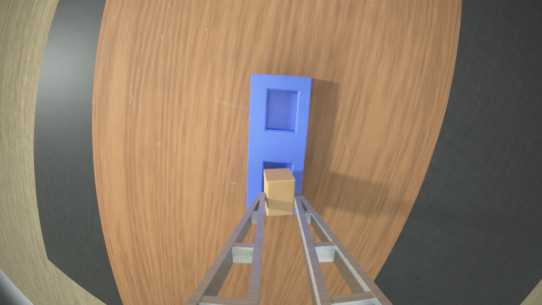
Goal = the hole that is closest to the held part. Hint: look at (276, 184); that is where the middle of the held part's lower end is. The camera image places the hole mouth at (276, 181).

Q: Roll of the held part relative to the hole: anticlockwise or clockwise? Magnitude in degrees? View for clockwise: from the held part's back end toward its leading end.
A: anticlockwise, 3°

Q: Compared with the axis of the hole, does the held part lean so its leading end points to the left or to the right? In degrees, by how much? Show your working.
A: Leading end at (276, 184)
20 mm back along its center line: (280, 198)
If it were straight, that would be at (274, 198)
The difference has a component of 6.3 px to the right
At about 1.71 px/mm, that's 6.3 / 1.71 = 3.7 mm
Its back end leans asin(3.7 / 20) = 11° that way, so its leading end points to the left
Answer: left, 11°
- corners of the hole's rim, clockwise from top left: (264, 162), (292, 164), (288, 198), (262, 196)
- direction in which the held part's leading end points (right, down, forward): [-0.11, -0.29, 0.95]
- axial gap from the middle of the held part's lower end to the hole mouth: 6.2 mm
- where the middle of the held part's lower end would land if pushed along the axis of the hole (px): (276, 181)
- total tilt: 11°
